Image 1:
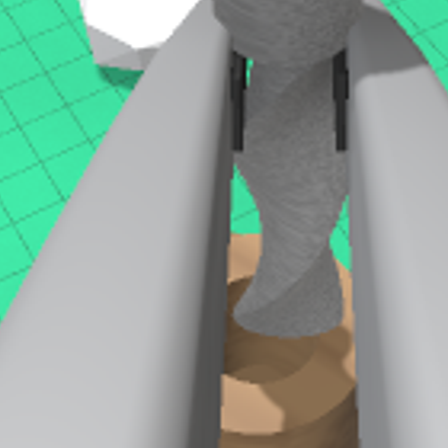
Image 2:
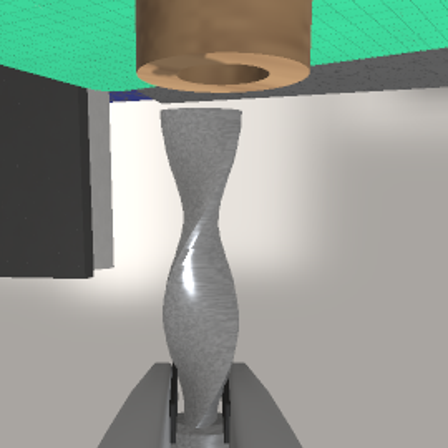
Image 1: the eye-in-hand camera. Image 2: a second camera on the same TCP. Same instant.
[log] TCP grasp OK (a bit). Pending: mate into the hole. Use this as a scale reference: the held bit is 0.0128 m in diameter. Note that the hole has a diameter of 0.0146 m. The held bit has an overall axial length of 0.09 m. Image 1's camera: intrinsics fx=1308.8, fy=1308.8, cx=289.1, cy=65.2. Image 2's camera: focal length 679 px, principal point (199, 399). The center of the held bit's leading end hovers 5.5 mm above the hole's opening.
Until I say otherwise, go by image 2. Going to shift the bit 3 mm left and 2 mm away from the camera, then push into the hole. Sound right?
Not yet. That move goes the wrong way. Shift the bit 3 mm right and 2 mm away from the camera. Then push it straight in.
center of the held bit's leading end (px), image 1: (288, 315)
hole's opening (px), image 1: (259, 327)
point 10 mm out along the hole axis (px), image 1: (257, 283)
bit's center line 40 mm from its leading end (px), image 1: (287, 92)
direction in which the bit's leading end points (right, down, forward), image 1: [0.00, 0.66, 0.75]
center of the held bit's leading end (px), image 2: (200, 111)
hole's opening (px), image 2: (222, 75)
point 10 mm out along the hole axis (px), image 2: (222, 142)
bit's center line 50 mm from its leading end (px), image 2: (200, 420)
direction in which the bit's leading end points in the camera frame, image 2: [0.00, -0.97, -0.23]
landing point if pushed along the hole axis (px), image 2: (200, 72)
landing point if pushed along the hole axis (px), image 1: (288, 339)
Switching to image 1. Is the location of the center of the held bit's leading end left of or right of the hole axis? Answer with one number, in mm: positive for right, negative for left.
+3
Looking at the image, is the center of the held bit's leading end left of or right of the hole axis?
right
